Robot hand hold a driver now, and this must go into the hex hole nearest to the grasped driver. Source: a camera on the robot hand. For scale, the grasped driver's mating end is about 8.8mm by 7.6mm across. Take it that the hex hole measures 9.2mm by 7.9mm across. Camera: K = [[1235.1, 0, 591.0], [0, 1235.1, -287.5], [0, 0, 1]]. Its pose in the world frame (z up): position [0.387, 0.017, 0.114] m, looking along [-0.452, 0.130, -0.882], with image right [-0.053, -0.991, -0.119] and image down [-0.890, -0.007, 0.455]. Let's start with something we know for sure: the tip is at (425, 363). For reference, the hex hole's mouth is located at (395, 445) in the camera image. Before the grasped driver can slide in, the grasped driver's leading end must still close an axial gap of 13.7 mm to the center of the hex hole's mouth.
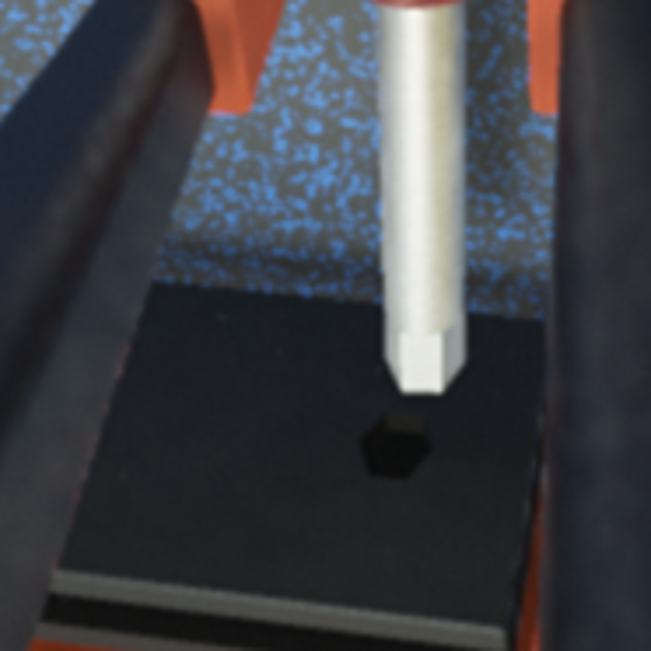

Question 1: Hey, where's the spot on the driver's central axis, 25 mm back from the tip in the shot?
(423, 203)
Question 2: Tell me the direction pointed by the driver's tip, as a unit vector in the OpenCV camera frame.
[-0.05, 0.90, 0.43]
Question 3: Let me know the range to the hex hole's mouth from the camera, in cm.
17.3 cm
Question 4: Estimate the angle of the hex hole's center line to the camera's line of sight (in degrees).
33 degrees
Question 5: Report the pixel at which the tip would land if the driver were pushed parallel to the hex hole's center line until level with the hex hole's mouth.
(433, 437)
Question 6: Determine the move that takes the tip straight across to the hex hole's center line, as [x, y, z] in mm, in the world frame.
[0.2, 4.3, 1.5]
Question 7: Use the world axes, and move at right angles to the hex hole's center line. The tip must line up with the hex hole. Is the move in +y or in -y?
+y
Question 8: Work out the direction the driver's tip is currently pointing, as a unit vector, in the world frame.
[-0.99, 0.10, 0.04]
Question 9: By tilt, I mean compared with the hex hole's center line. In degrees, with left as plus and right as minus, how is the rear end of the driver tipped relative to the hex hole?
-4°
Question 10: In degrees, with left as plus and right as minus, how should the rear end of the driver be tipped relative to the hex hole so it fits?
+4°
